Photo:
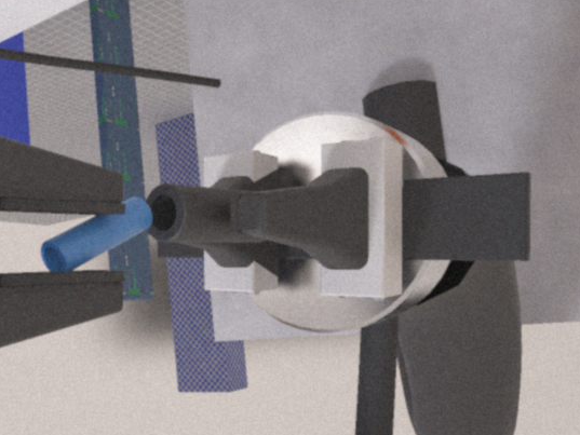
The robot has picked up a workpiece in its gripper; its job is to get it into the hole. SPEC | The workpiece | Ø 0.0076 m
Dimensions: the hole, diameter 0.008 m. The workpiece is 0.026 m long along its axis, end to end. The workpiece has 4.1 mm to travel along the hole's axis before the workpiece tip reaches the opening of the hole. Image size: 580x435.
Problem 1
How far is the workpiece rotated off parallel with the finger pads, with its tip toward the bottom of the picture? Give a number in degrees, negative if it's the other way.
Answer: -22
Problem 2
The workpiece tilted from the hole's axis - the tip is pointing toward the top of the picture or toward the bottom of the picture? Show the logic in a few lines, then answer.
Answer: Tip at x=138, y=213
20 mm back along its center line: x=74, y=247
If it were straight, that would be at x=67, y=210
The difference has a component of 37.1 px toward the bottom of the picture
At about 5.0 px/mm, that's 37.1 / 5.0 = 7.4 mm
Its rear end leans asin(7.4 / 20) = 22° that way, so its tip points toward the top of the picture
Answer: Up
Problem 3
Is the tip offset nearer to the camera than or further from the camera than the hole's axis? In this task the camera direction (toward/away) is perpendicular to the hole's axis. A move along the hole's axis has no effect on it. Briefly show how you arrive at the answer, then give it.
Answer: Tip at x=138, y=213, hole at x=163, y=212
Gap along the axis ≈ 4.1 mm
Pushed straight in, it lands at x=152, y=213
Its miss has a component of 10.9 px further from the camera
Scale that way ≈ 3.25 px/mm
Offset = 10.9 / 3.25 = 3.4 mm
Answer: Further
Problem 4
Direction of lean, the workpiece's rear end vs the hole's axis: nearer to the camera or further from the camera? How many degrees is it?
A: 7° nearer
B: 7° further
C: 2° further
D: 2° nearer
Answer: D
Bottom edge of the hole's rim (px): x=162, y=231
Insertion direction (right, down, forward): [0.73, -0.02, 0.68]
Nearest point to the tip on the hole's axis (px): x=149, y=212
